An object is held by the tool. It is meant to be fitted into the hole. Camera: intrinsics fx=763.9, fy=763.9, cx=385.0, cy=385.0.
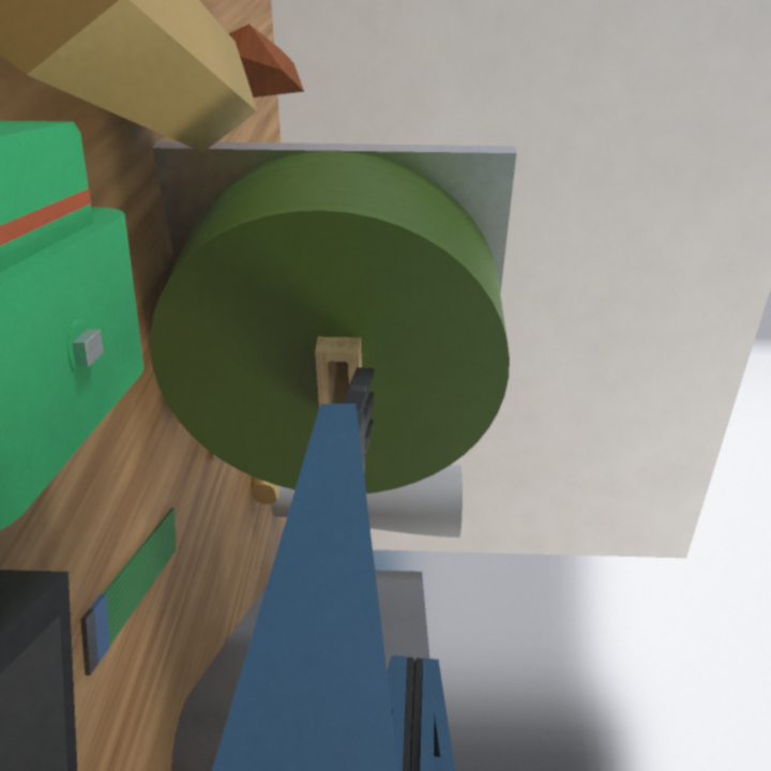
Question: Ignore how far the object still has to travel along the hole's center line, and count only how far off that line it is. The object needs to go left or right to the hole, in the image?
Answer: Left
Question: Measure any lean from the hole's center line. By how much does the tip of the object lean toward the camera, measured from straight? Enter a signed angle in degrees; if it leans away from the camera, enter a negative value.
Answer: -10°
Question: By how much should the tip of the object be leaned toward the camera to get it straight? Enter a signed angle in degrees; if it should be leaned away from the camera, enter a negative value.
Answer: 10°
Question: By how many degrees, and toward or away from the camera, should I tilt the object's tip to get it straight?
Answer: 10 degrees, toward the camera.
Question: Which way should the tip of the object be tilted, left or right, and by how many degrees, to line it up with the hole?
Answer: Left, 7 degrees
